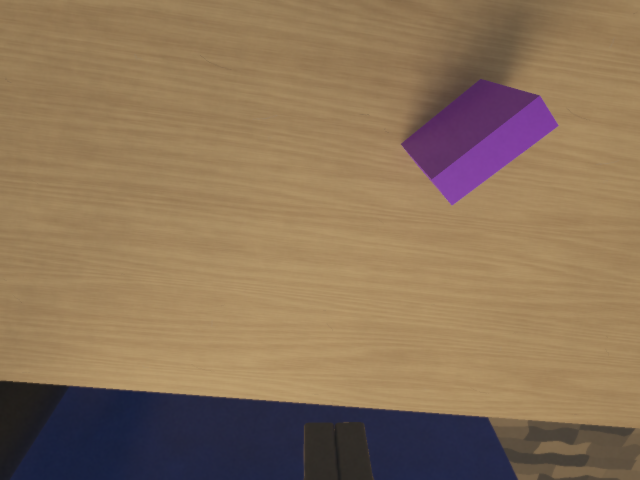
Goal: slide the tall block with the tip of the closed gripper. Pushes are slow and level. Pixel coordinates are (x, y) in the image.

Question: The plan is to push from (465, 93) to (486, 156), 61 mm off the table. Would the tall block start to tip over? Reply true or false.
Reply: true

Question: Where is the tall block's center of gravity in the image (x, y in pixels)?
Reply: (467, 136)
